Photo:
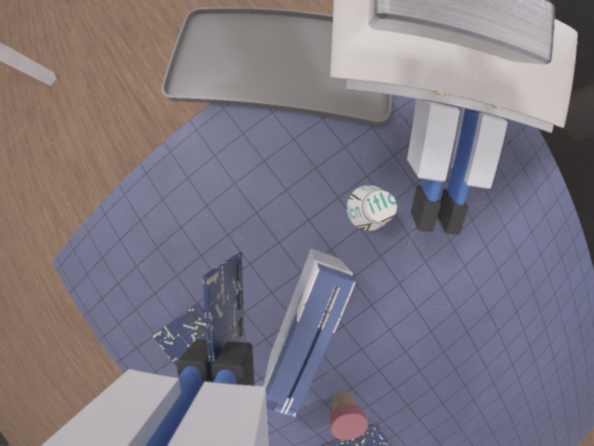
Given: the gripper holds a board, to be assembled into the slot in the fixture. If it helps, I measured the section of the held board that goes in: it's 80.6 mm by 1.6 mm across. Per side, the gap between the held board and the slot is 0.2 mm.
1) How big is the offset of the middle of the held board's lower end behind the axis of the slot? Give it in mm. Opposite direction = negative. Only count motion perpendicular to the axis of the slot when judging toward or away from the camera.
-12.8

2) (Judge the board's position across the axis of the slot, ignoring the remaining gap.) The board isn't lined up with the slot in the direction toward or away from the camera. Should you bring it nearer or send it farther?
Farther

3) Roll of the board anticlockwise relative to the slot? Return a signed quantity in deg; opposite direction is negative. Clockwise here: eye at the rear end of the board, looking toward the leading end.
20

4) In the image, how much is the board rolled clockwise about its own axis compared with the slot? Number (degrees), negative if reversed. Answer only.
-20

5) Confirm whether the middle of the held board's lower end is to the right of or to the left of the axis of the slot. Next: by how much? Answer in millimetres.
40.4 mm left

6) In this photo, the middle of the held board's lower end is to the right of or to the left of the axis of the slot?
Left

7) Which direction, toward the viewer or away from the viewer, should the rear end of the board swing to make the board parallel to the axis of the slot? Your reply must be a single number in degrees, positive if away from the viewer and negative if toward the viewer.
1
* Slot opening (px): (311, 348)
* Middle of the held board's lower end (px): (243, 325)
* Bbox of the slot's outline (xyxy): [288, 289, 337, 397]
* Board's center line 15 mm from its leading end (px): (238, 336)
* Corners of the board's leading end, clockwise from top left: (239, 255), (242, 255), (248, 384), (245, 384)
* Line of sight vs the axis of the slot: 27 deg
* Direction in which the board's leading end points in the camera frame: [-0.03, -0.01, 1.00]
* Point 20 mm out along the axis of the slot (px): (313, 364)
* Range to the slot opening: 17.6 cm
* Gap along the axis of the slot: 12.5 mm
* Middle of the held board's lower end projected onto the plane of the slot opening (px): (247, 317)
